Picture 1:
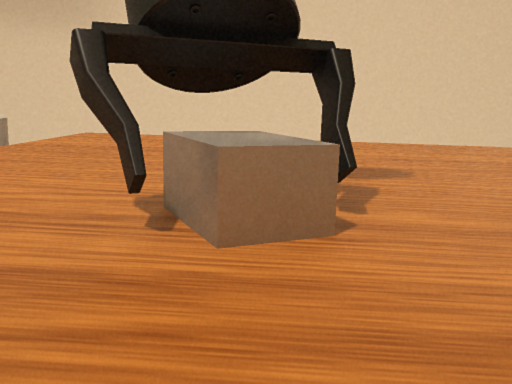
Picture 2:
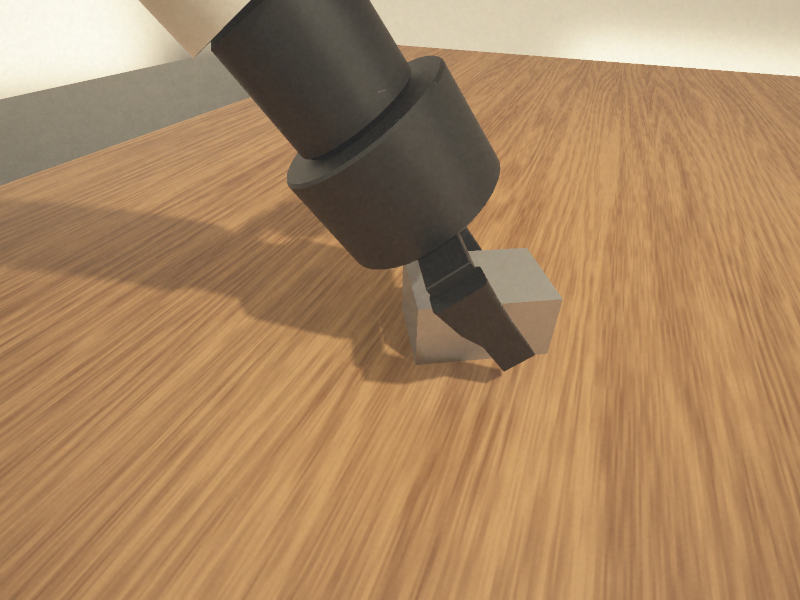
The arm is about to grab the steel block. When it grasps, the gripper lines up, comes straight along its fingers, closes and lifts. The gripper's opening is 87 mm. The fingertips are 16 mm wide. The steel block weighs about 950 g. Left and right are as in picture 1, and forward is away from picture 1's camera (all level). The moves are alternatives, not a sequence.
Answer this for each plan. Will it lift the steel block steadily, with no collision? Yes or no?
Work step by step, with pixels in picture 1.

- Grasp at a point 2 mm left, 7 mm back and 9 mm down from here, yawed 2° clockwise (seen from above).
Open fingertips: [131, 211] and [337, 199]
Their height above the table: 10 mm
Way in: clear.
The fingers overlap it by 37 mm from their tips.
Width at the pads: 48 mm
Once gripped, the pads press on it head-on.
Weight: about 950 g
Center of mass: [241, 179]
The pads can hold that.
Answer: Yes

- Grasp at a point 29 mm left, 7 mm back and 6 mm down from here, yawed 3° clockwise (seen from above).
Open fingertips: [59, 200] and [277, 190]
Their height above the table: 13 mm
Way in: a finger hits the steel block at [264, 133].
Answer: No
